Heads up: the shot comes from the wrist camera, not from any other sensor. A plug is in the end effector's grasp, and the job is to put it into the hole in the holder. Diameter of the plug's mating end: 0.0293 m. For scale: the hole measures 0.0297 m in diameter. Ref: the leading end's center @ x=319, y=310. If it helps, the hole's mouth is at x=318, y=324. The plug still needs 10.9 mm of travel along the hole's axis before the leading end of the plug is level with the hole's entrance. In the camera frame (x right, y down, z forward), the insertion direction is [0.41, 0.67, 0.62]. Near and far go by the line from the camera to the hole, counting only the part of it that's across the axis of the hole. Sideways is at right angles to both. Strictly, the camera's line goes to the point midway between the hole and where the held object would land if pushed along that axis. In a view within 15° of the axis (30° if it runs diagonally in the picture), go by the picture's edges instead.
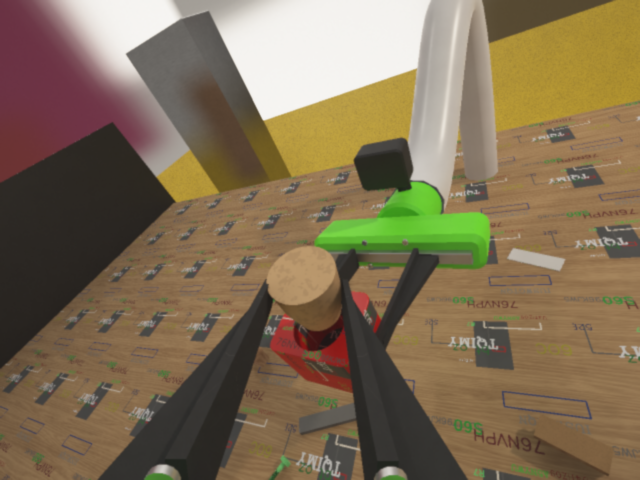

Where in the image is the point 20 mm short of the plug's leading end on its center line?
x=307, y=287
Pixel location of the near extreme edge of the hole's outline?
x=332, y=343
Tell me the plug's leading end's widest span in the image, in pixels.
44 px
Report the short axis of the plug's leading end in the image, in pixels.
37 px
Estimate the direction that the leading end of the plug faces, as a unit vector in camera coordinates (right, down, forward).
[0.26, 0.67, 0.69]
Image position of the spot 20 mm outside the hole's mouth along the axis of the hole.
x=301, y=303
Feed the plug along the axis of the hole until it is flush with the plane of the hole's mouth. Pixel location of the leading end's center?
x=328, y=321
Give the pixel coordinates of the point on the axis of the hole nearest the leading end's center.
x=309, y=313
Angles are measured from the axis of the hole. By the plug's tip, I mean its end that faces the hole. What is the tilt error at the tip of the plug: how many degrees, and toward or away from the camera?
8° away from the camera
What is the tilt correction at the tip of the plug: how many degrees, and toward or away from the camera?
8° toward the camera
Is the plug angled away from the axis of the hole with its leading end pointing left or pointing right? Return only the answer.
Left
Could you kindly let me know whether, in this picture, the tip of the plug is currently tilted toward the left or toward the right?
The tip is tilted toward the left.
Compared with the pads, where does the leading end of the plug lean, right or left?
Right
